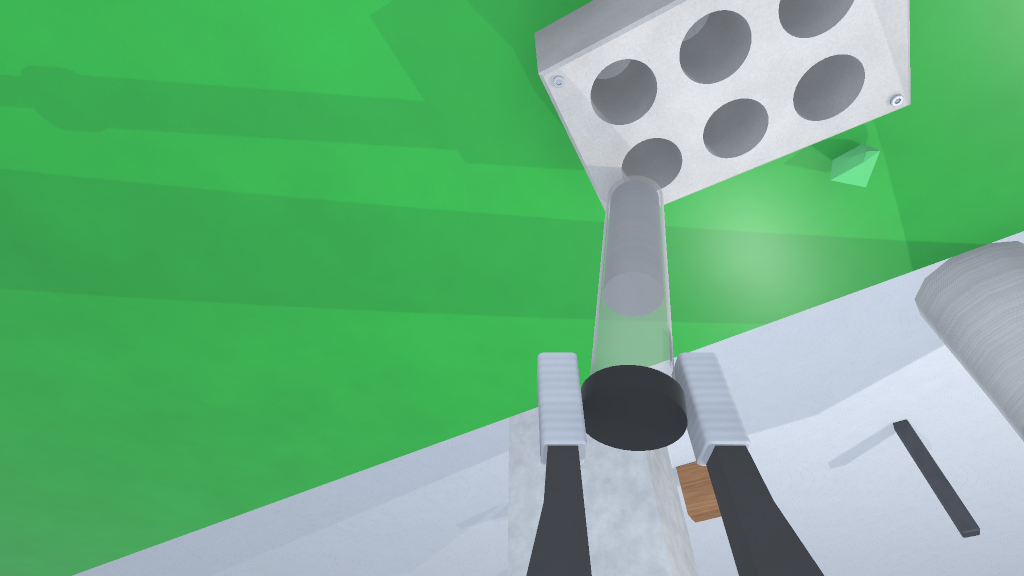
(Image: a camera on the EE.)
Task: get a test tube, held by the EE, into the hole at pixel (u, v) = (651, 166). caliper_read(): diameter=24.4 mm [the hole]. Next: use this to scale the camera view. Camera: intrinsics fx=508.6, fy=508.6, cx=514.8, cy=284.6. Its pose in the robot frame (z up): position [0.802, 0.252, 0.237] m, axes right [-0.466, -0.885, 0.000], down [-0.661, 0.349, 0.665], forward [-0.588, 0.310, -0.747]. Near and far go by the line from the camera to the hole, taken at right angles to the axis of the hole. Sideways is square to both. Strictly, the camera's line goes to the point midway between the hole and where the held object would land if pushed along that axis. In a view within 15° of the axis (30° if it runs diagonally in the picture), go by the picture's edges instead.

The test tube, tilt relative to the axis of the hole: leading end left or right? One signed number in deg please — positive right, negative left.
9
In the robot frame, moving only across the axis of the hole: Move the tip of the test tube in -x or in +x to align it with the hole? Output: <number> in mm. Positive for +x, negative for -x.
8.6
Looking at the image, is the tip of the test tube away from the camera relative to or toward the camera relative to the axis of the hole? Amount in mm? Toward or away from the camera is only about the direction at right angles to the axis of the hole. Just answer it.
Away, 8.9 mm
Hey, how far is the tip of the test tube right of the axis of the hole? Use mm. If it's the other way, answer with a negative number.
-10.8
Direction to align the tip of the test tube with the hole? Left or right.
Right
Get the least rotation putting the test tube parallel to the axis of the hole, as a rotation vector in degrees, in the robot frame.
[9, -5, 0]
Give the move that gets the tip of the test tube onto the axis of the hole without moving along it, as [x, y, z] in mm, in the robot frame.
[8.6, -11.0, 0.0]
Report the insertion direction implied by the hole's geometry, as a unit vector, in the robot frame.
[0.00, 0.00, -1.00]
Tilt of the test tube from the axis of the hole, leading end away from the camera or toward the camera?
Away
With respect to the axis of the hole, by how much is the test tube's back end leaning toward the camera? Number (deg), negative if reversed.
5
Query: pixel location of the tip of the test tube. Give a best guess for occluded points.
[634, 198]
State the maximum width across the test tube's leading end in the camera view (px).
51 px
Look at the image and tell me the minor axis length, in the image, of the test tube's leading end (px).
43 px
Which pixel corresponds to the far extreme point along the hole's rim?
[659, 189]
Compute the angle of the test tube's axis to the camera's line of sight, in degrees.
31°
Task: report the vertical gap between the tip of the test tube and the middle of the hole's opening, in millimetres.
4.5 mm
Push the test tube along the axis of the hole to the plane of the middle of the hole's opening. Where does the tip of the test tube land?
[632, 193]
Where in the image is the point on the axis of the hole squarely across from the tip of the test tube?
[653, 171]
